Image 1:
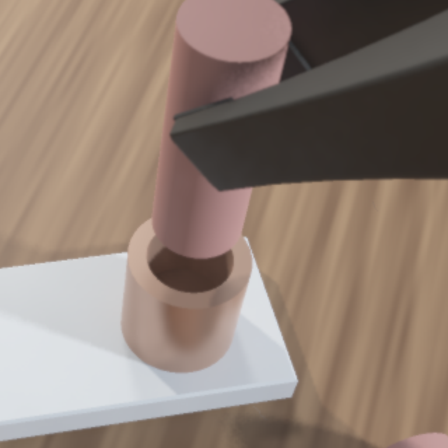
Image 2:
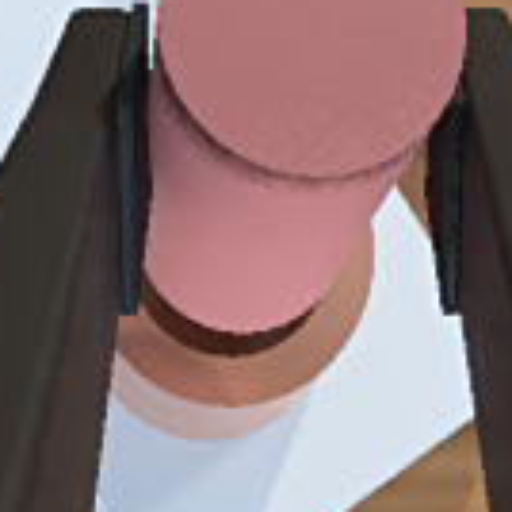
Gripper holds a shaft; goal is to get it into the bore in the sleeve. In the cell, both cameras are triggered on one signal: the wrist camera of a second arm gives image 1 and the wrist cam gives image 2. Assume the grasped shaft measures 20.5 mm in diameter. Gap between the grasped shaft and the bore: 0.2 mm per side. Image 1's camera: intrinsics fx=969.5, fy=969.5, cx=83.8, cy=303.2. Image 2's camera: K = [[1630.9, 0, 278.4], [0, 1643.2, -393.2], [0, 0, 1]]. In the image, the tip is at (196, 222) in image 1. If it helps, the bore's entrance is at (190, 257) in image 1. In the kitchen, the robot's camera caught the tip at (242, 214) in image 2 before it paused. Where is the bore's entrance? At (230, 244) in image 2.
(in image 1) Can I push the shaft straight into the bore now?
Yes. It's lined up and straight, so push it straight in.
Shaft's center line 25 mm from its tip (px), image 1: (211, 144)
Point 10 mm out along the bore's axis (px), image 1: (195, 230)
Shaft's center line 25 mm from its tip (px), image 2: (267, 142)
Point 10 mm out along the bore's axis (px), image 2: (239, 221)
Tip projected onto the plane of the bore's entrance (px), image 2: (230, 244)
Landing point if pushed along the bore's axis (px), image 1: (190, 257)
